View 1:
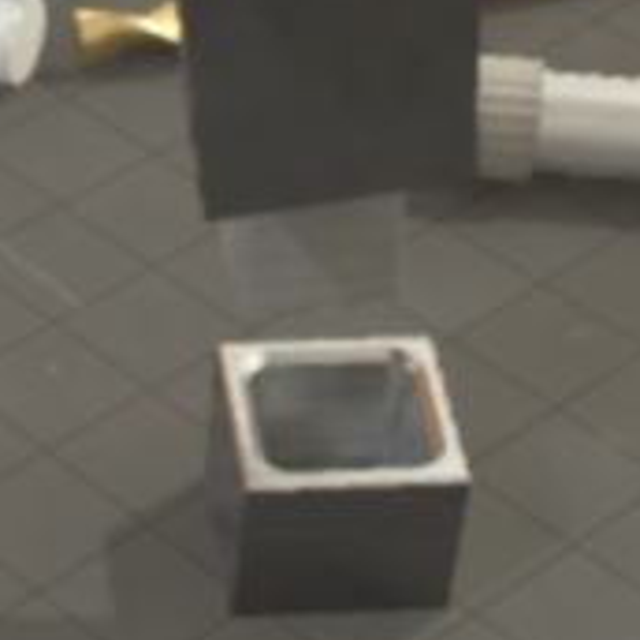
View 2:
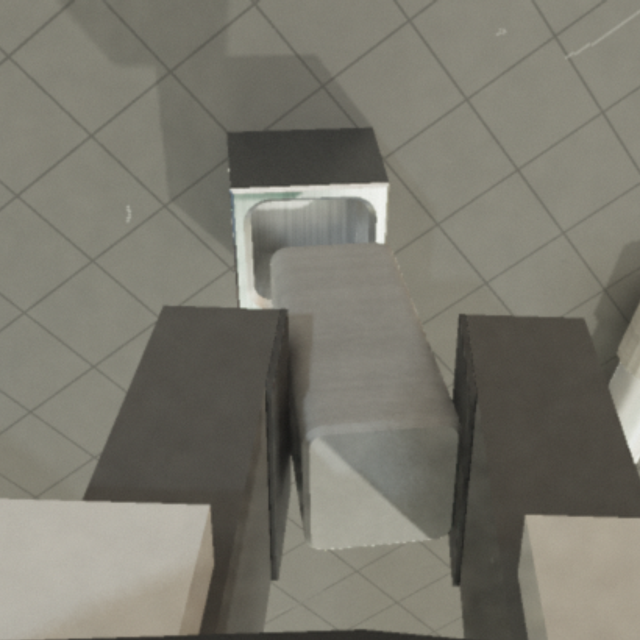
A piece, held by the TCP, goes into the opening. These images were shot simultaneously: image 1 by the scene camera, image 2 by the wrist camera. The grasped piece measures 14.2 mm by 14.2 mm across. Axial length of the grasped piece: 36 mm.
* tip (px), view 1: (311, 262)
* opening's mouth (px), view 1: (341, 408)
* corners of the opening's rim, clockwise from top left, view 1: (245, 357), (410, 351), (440, 461), (268, 467)
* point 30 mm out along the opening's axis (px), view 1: (380, 120)
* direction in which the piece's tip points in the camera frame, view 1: [0.12, 0.69, 0.72]
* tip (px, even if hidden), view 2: (332, 297)
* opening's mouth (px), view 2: (311, 254)
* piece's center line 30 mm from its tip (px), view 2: (373, 451)
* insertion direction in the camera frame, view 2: [-0.13, -0.64, 0.76]
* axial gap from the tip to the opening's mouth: 15.2 mm
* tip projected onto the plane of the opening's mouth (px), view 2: (319, 228)
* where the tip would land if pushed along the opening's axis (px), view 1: (294, 402)

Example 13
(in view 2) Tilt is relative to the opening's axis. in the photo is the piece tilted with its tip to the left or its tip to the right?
left

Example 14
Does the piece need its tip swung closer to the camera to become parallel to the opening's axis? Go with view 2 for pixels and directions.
yes

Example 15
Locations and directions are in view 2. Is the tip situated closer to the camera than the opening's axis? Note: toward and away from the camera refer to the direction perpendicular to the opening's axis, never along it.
yes

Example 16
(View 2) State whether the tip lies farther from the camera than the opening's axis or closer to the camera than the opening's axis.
closer

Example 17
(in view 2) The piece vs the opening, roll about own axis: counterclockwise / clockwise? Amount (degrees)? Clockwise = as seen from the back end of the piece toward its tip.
0.0°

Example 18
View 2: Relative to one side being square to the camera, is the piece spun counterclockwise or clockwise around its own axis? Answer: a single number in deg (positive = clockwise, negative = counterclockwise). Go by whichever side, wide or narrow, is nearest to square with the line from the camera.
+12.8

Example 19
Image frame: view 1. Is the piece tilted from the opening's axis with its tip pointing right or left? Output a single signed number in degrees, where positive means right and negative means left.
+7.1

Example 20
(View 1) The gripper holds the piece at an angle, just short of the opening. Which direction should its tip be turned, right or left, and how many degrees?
Left, 7.1 degrees
